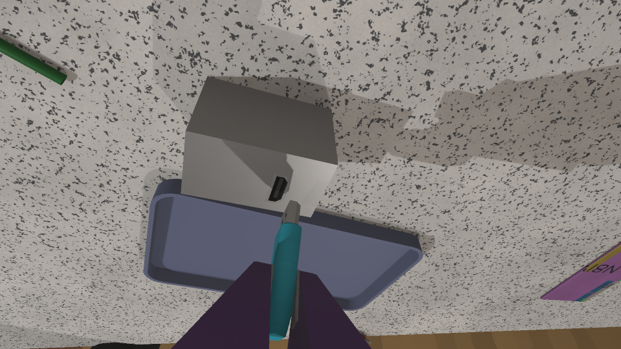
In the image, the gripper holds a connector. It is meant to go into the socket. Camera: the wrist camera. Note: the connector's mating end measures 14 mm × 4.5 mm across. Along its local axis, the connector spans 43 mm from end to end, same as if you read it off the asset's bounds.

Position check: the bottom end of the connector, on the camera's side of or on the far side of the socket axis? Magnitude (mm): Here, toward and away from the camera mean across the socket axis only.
1.4 mm to the far side
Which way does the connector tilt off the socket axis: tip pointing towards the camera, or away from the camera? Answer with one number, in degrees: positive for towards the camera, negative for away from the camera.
11
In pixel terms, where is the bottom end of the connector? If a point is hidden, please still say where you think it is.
(291, 209)
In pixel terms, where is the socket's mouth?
(278, 189)
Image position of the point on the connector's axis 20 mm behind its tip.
(284, 261)
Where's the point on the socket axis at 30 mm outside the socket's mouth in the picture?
(274, 258)
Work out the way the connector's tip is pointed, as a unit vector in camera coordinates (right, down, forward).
[0.09, -0.82, 0.57]
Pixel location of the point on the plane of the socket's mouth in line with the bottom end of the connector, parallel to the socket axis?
(291, 192)
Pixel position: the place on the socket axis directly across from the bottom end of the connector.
(277, 206)
